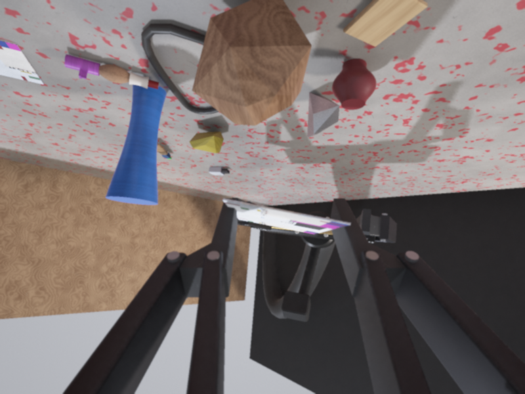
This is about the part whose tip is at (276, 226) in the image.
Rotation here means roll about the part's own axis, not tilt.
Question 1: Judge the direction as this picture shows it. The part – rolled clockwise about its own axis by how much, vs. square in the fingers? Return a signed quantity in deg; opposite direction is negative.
+11.0
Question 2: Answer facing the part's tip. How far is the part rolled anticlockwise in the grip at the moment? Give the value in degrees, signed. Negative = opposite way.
+11.0
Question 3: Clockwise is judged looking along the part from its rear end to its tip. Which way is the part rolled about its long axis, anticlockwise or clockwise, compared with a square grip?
clockwise
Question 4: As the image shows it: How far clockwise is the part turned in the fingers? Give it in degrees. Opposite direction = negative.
+11.0
